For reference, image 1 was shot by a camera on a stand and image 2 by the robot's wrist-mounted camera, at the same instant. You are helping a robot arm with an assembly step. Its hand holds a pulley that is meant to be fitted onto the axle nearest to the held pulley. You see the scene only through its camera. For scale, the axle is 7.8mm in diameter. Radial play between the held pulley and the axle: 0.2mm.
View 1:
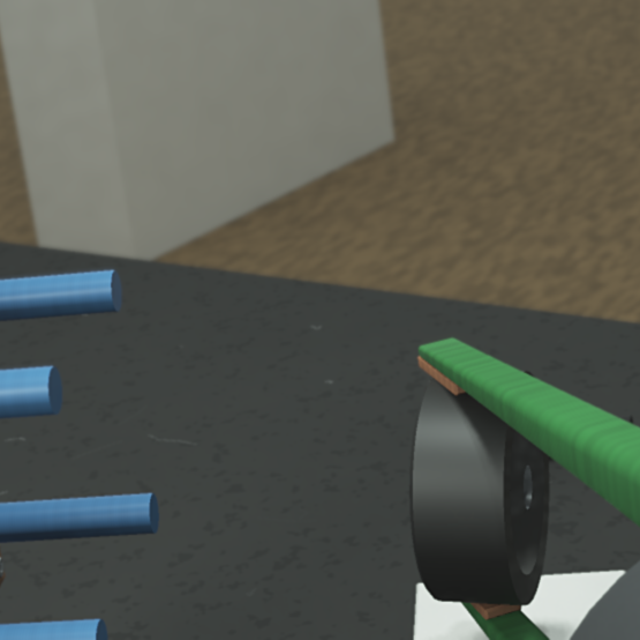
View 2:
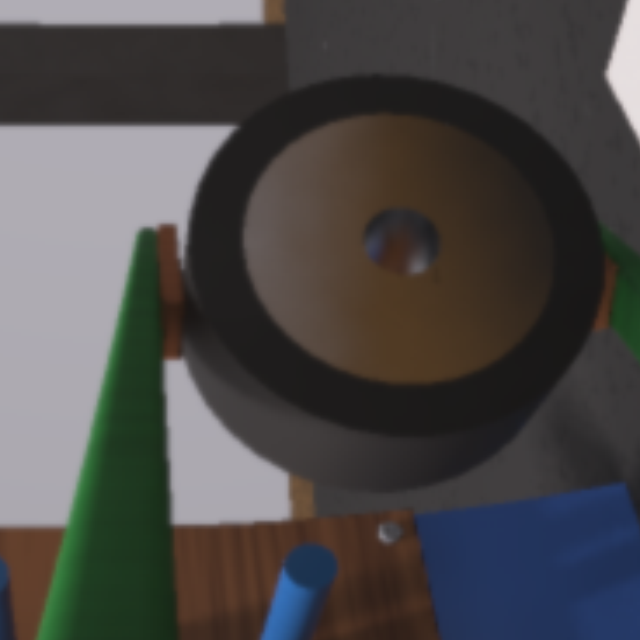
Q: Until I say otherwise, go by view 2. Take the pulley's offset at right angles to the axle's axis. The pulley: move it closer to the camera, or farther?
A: Closer

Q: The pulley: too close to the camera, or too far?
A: Too far

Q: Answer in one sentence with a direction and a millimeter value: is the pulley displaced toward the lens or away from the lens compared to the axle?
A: It is displaced 4.2 mm away from the lens.

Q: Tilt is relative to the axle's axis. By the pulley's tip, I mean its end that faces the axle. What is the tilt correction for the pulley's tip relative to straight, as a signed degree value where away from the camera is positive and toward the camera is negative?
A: -11°

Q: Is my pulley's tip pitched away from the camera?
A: Yes.

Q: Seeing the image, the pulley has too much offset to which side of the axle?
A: The left

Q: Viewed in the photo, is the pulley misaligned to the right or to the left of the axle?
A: Left

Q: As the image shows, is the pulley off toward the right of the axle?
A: No

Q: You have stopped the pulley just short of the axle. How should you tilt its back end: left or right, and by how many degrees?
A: Left, 4°

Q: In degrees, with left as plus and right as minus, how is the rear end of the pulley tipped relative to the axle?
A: -4°

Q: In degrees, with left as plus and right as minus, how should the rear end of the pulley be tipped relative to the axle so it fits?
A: +4°
